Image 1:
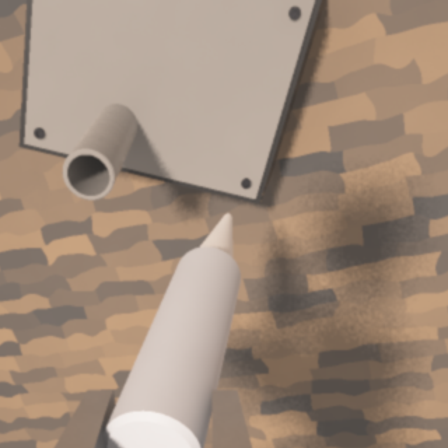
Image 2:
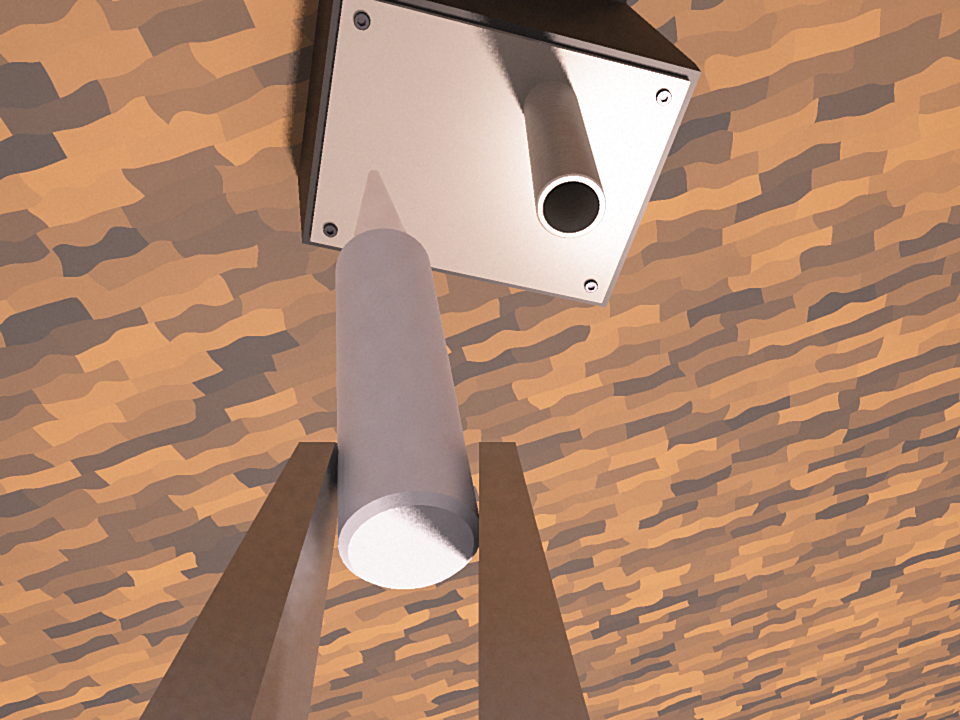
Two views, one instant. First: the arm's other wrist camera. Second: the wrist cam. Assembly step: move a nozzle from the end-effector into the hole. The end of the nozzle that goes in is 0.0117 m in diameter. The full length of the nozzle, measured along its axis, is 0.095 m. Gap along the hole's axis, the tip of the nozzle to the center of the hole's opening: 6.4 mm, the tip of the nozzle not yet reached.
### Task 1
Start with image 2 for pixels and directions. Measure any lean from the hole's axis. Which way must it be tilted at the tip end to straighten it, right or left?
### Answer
right
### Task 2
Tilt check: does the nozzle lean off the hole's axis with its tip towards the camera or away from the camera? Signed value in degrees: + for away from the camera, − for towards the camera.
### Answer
0
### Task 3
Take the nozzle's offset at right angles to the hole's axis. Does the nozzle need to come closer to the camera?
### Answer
No.
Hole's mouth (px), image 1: (88, 175)
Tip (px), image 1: (228, 217)
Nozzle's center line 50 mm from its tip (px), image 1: (199, 304)
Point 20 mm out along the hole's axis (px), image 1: (74, 200)
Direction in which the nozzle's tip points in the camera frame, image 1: [0.15, -0.55, 0.82]
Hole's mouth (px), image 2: (571, 207)
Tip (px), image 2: (373, 175)
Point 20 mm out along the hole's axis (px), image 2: (580, 254)
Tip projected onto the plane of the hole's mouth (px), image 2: (377, 162)
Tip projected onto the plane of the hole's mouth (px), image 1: (227, 209)
